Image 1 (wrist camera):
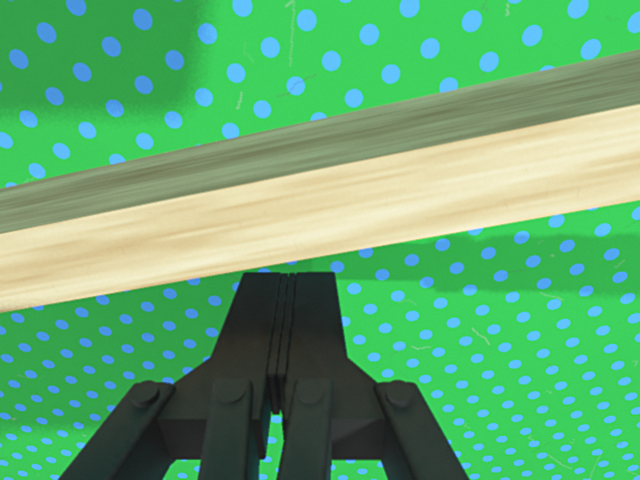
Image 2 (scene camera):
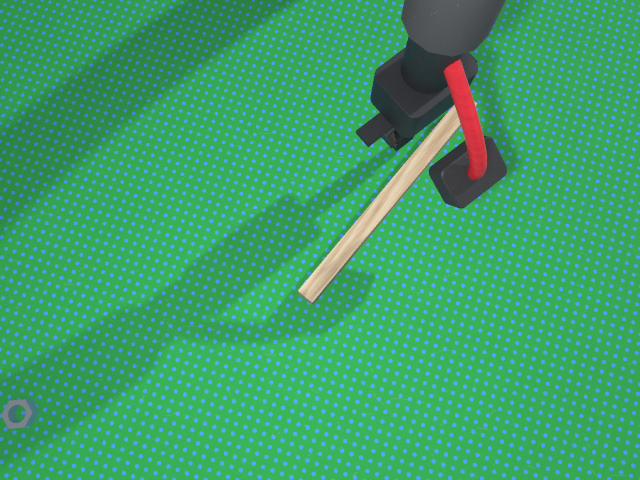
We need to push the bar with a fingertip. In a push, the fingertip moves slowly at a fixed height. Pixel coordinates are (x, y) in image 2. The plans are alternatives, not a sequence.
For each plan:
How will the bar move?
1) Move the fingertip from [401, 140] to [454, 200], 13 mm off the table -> It slides, and turns clockwise by about 30° (seen from above).
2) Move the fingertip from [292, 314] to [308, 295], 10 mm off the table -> It slides along with almost no turn.
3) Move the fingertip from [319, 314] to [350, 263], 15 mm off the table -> It slides along with almost no turn.
